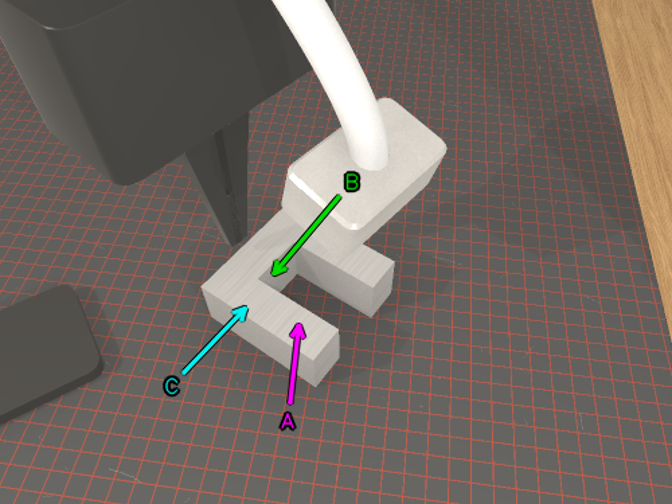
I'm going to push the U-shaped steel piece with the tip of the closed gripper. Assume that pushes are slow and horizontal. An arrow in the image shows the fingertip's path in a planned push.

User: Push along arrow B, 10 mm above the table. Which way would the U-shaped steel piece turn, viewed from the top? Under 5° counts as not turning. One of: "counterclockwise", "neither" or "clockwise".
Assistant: counterclockwise
